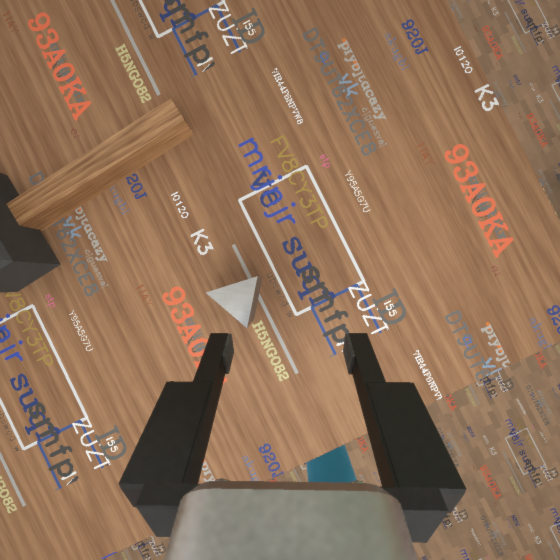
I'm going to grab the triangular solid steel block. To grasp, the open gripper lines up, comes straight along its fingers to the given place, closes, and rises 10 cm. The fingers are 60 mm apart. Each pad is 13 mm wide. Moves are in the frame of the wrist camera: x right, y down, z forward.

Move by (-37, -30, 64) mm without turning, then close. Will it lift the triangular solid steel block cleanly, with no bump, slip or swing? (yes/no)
yes

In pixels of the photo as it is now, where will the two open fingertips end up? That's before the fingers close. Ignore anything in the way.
(200, 284) and (276, 284)

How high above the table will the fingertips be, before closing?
36 mm

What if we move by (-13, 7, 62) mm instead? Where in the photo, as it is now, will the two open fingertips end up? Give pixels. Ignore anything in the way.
(230, 332) and (307, 332)

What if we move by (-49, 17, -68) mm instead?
(21, 455) and (227, 458)

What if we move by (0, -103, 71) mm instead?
(248, 195) and (322, 194)
